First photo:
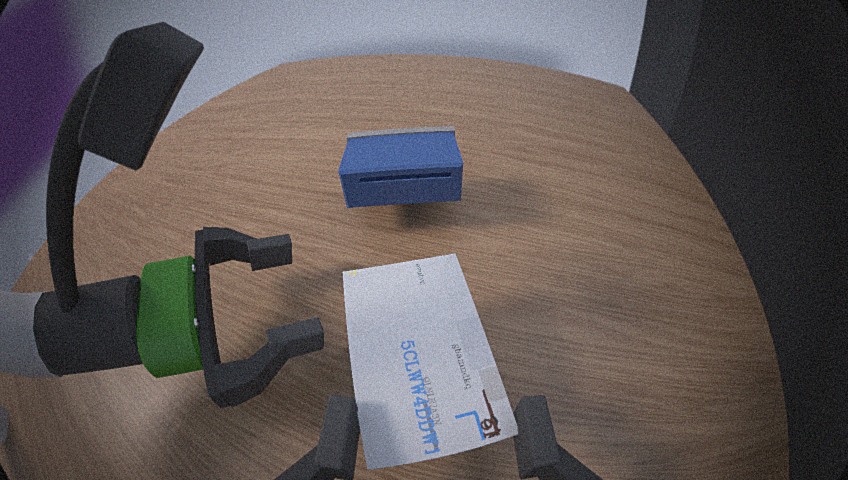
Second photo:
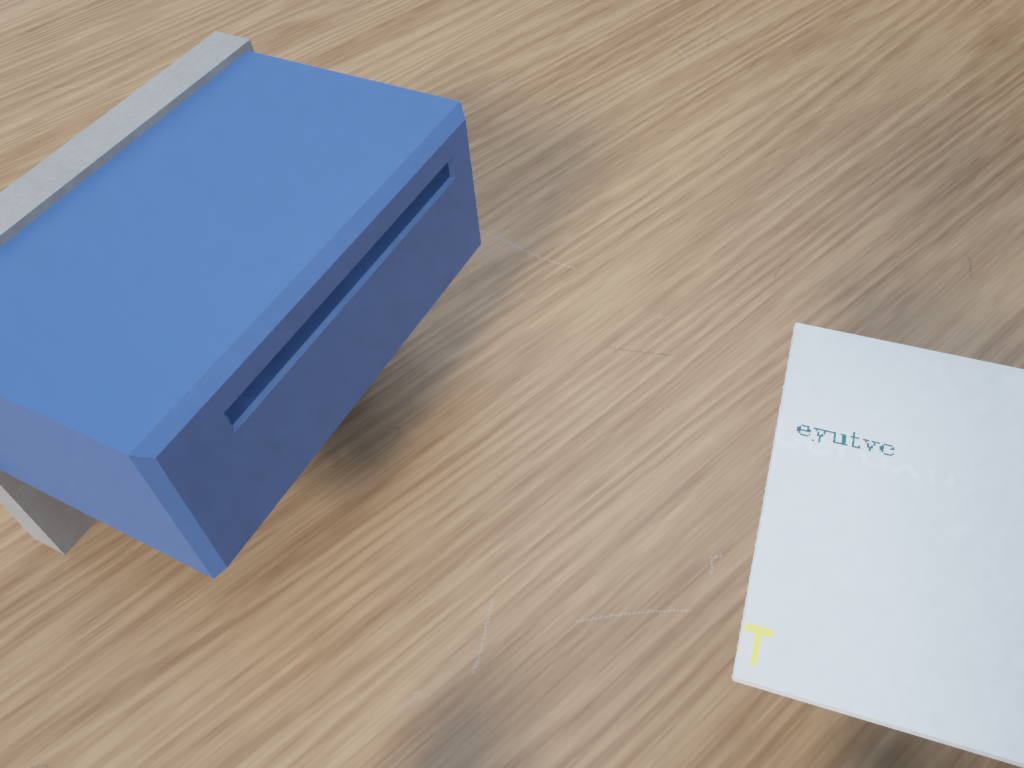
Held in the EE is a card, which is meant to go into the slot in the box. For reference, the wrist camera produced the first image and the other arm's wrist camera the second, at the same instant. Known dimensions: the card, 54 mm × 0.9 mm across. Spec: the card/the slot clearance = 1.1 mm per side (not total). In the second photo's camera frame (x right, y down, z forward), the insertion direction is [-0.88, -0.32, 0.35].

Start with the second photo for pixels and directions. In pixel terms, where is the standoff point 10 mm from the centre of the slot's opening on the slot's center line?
(413,299)
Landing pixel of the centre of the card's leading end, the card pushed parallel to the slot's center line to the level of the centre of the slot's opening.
(348,324)
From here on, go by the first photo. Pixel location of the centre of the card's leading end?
(399,263)
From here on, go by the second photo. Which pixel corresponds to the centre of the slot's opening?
(355,280)
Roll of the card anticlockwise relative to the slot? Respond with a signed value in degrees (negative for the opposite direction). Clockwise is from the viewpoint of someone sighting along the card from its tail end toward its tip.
-2
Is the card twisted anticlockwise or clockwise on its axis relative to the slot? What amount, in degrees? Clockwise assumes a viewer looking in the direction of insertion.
2° clockwise
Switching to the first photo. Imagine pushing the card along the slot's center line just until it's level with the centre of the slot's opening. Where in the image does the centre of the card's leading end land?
(399,185)
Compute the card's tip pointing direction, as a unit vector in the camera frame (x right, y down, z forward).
[-0.22, -0.72, 0.66]
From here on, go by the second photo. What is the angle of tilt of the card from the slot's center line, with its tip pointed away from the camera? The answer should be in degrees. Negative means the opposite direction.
-7
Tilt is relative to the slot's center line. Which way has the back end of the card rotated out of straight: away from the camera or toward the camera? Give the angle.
Away from the camera, 7°
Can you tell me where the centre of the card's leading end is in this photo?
(767,474)
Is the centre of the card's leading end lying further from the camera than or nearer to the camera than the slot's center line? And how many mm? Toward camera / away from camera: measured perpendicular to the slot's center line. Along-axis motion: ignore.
2 mm further
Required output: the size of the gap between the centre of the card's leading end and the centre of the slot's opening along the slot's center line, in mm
63
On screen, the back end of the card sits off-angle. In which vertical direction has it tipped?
Up
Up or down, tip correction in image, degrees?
Up 6°
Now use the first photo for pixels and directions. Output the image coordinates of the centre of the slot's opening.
(405,177)
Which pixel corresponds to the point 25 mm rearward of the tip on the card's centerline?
(409,309)
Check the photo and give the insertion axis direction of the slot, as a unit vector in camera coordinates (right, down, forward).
[-0.06, -0.71, 0.70]
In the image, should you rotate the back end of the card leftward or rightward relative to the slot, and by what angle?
Leftward, 9°
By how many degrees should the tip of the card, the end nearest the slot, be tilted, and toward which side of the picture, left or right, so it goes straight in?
9° to the right
